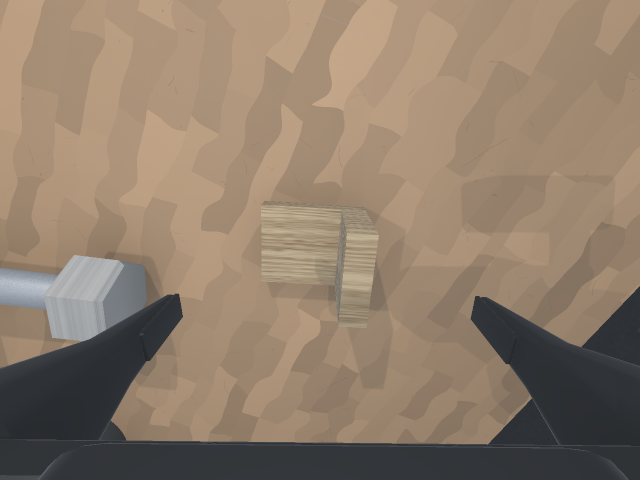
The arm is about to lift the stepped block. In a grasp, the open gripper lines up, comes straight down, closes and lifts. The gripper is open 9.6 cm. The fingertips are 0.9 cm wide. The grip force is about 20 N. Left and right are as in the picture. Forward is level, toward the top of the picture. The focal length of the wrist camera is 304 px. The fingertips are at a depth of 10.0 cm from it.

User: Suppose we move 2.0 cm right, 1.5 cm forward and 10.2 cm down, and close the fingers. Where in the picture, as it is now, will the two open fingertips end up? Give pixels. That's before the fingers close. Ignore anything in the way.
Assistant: (279, 196) and (432, 197)

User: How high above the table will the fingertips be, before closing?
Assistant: 2.3 cm

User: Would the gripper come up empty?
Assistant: Yes.
